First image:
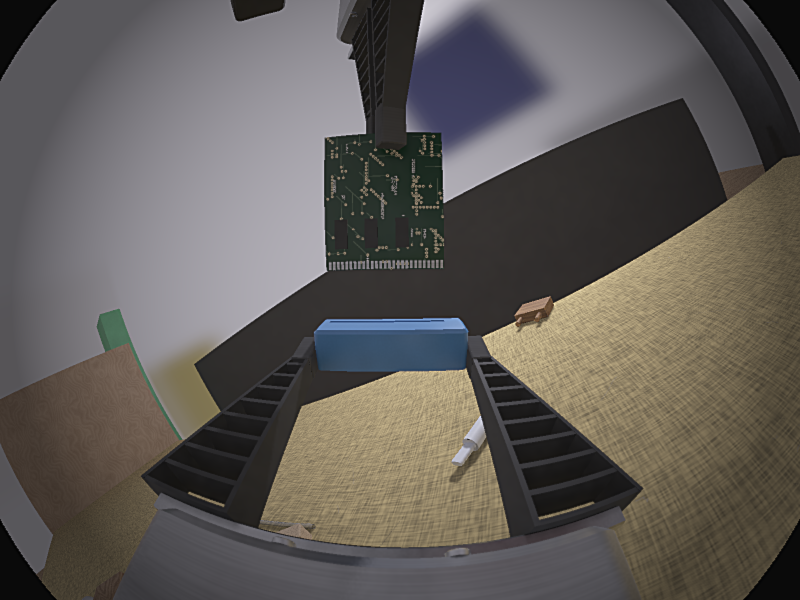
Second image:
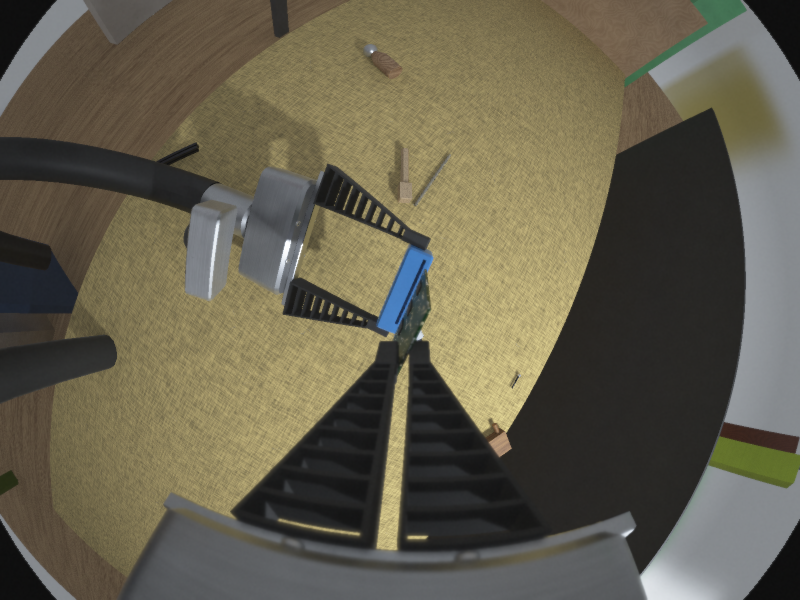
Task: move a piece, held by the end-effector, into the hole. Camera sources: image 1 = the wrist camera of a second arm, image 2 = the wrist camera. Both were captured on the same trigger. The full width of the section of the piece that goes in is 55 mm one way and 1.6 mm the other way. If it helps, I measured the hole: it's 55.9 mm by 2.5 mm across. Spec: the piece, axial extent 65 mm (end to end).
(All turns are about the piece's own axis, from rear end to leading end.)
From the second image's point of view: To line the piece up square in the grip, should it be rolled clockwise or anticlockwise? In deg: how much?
24 deg anticlockwise

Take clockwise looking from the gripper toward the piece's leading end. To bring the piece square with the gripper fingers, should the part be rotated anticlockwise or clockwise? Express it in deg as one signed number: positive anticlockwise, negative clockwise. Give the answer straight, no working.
+24

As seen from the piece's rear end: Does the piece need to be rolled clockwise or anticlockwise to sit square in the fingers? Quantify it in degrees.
24 deg anticlockwise

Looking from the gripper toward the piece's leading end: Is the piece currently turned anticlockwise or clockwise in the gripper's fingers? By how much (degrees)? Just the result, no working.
24 deg clockwise
